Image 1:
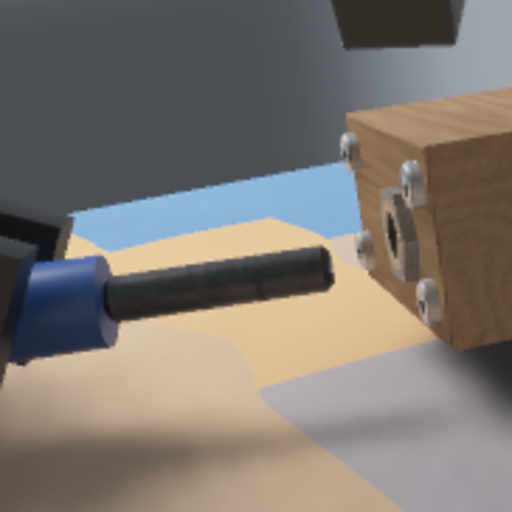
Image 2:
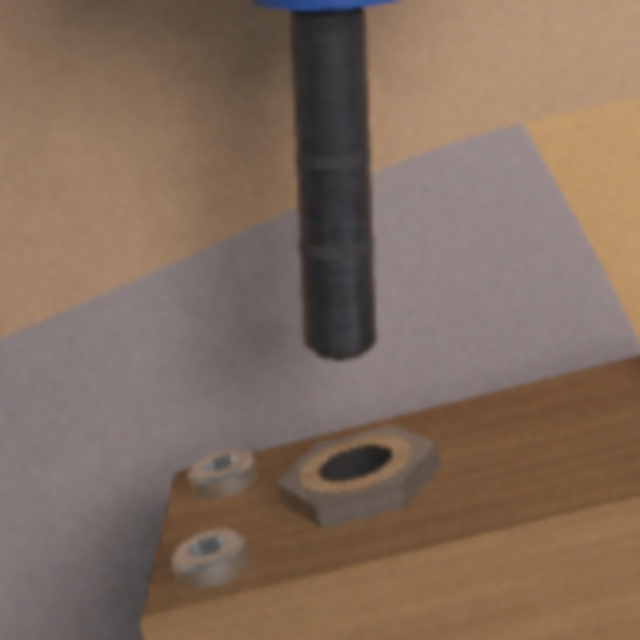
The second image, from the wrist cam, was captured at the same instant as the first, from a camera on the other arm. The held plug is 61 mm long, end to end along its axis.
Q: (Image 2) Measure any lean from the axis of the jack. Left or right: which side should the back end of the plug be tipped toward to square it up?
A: Left

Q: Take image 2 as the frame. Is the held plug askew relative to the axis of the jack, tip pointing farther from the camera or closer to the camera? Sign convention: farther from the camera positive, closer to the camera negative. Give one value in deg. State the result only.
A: 1

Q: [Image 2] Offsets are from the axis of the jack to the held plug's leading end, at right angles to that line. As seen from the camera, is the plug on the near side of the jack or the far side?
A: far

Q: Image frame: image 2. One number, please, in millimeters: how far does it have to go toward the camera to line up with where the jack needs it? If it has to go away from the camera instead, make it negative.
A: +2.9 mm

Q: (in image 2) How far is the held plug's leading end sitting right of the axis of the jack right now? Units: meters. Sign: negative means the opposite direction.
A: 0.0014
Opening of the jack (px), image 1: [392, 235]
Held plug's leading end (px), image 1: [331, 267]
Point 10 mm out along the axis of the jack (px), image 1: [319, 248]
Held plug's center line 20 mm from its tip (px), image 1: [182, 289]
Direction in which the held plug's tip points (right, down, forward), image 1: [0.99, -0.14, 0.09]
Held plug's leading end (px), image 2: [340, 351]
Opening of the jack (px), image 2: [355, 463]
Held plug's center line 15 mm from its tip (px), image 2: [333, 178]
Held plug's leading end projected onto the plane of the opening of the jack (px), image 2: [367, 445]
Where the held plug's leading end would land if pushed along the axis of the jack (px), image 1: [394, 255]
